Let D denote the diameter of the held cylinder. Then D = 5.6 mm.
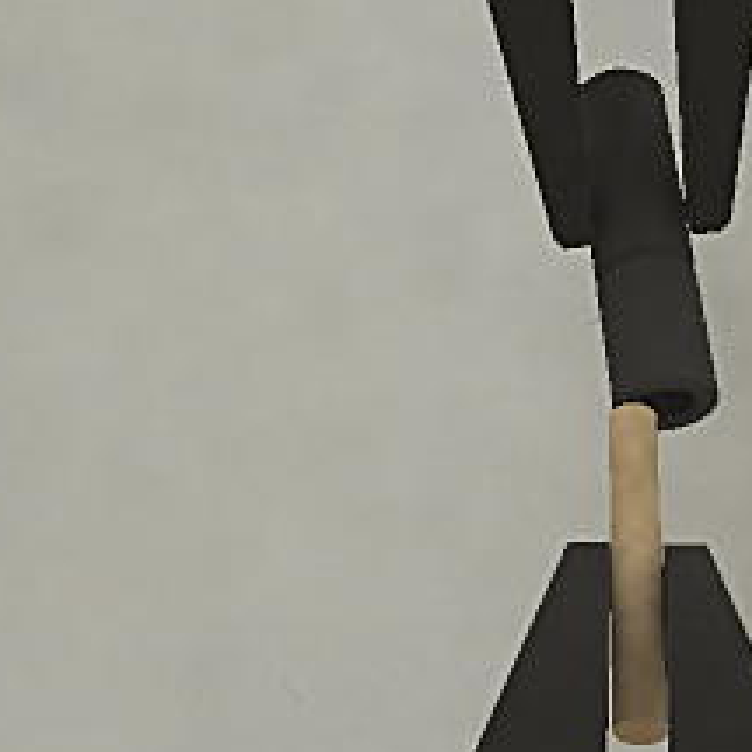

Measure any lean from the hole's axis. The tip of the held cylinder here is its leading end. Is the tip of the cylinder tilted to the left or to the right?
The tip is tilted to the right.
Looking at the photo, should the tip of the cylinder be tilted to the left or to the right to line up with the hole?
To the left.
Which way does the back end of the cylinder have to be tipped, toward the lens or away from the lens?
Away from the lens
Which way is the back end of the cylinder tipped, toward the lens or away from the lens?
Toward the lens
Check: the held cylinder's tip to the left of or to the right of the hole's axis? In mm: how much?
Left, 4.2 mm
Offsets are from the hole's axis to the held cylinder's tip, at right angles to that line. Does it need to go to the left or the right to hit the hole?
right
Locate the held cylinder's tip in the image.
(632, 418)
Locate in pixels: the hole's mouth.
(666, 407)
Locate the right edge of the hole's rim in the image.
(697, 403)
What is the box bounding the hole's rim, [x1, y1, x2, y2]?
[636, 392, 696, 422]
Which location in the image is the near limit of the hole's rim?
(664, 393)
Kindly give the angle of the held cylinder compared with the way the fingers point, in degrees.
29°
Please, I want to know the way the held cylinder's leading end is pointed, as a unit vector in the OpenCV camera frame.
[0.05, -0.73, 0.68]
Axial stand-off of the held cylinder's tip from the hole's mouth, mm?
1.0 mm
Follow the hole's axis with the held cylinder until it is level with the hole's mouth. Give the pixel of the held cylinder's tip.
(631, 410)
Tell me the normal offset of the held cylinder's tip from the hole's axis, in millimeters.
4.2 mm
